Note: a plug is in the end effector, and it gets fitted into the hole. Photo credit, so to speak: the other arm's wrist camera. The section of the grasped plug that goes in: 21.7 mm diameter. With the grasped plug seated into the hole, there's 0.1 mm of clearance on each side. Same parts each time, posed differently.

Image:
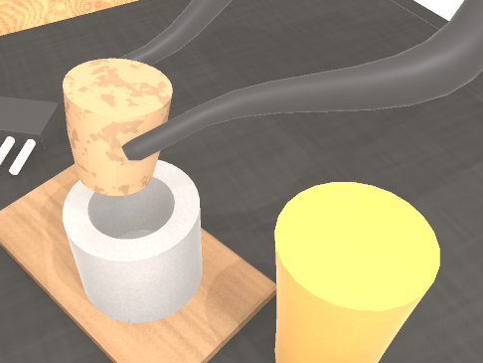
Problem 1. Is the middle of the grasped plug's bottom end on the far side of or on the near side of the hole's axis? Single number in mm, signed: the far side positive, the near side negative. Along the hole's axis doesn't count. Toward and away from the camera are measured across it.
2
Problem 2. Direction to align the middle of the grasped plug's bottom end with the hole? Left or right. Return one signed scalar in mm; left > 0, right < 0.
-2
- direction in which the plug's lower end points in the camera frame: [-0.13, 0.75, 0.65]
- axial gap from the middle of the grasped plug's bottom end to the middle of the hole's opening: 11 mm

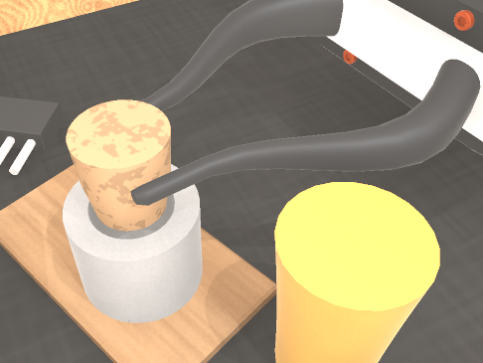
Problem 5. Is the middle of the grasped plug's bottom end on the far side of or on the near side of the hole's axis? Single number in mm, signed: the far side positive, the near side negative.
0
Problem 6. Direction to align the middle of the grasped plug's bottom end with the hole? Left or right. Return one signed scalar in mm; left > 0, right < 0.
0
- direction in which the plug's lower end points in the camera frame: [0.03, 0.69, 0.72]
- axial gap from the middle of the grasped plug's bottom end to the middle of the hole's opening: 1 mm

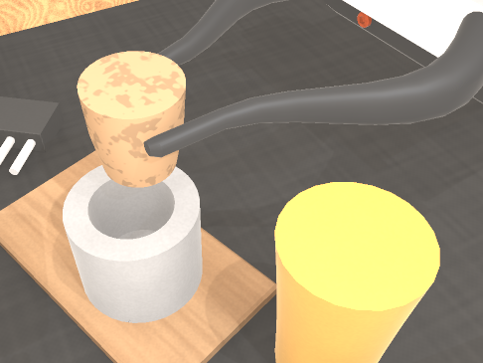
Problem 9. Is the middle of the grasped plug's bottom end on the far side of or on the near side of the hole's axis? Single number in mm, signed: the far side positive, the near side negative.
4
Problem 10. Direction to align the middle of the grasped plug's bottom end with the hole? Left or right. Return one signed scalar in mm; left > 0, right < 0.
4
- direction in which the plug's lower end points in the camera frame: [-0.01, 0.66, 0.75]
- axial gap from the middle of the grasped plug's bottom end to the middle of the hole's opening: 11 mm
